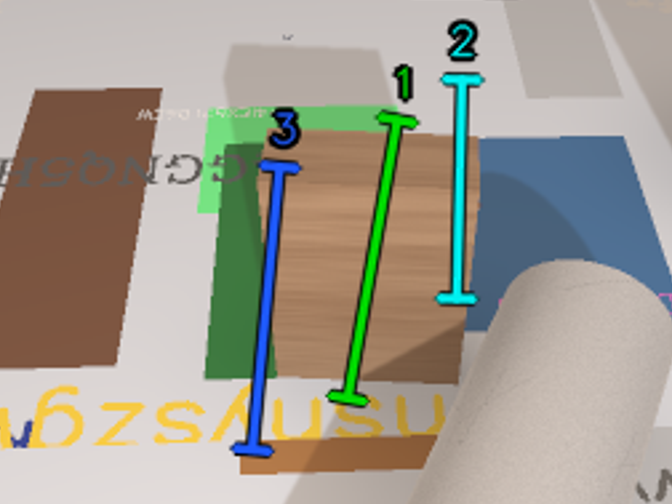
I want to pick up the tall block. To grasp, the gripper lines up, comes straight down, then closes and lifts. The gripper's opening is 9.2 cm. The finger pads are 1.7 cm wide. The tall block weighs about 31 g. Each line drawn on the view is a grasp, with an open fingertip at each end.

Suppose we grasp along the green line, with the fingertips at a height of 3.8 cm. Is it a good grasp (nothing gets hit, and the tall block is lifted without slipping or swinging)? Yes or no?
Yes
